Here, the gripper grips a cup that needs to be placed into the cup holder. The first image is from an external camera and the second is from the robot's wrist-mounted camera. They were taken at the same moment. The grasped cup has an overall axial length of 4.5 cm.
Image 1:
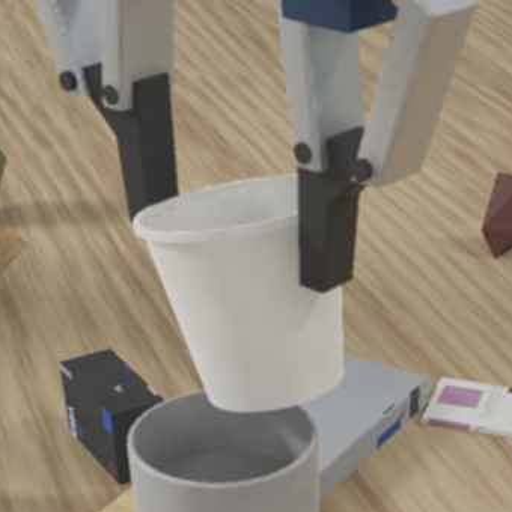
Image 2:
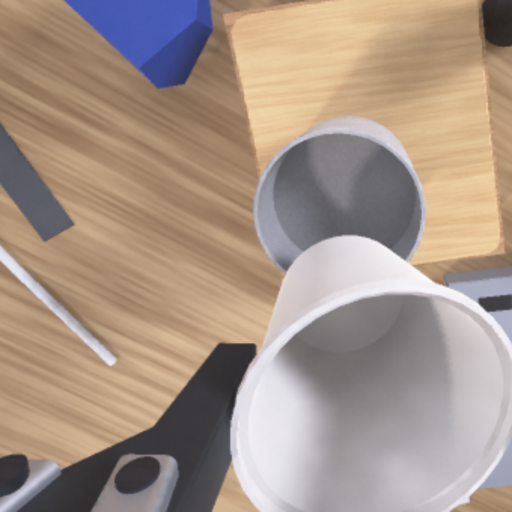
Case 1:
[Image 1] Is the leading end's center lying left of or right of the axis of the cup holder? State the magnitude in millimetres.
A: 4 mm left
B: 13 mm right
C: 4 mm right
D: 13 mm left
B
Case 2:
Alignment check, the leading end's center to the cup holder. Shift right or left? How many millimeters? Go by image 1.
Left, 13 mm
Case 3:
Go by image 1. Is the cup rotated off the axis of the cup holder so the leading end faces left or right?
Right
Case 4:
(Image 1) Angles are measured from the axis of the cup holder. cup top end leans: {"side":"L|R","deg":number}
{"side":"L","deg":9}
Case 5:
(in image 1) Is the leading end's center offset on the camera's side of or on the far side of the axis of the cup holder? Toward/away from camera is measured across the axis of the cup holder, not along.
Far side
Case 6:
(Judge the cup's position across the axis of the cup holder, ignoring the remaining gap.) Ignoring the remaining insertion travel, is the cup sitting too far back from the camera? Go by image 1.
Yes.
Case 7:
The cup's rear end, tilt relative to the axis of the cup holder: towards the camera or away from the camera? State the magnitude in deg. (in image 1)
Away, 9°
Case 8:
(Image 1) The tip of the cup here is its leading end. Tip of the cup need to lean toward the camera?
No
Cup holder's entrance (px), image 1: [223, 433]
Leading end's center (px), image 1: [276, 384]
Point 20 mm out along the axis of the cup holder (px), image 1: [218, 358]
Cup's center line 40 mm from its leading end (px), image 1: [243, 222]
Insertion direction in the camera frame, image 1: [-0.03, 0.81, 0.59]
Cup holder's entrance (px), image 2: [339, 215]
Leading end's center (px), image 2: [345, 296]
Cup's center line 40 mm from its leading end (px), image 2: [380, 402]
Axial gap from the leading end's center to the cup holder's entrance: 4 mm
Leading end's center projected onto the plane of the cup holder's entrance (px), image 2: [346, 289]
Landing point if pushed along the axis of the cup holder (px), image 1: [276, 397]
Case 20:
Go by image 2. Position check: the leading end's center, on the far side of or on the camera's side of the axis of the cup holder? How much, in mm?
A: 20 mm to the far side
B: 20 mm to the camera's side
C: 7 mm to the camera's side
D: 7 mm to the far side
A
